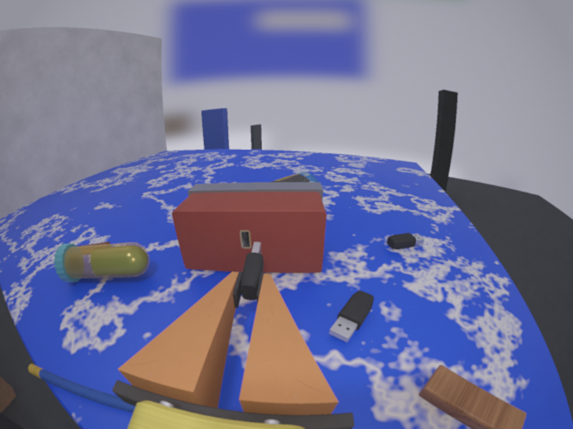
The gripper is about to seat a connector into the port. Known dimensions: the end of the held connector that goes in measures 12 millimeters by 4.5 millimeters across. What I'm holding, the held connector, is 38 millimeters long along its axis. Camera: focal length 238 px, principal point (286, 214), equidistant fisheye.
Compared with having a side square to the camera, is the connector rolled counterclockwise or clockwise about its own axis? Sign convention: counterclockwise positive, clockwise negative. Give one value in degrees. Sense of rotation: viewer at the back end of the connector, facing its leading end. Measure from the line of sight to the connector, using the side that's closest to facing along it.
11
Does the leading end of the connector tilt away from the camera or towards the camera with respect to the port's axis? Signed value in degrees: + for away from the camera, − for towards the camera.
-7
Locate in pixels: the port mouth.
(245, 239)
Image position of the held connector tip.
(257, 248)
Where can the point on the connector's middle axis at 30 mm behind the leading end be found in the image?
(251, 282)
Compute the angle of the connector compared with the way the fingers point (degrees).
7°
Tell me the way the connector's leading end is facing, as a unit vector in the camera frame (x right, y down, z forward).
[0.03, -0.52, 0.85]
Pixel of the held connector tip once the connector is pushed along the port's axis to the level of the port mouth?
(259, 241)
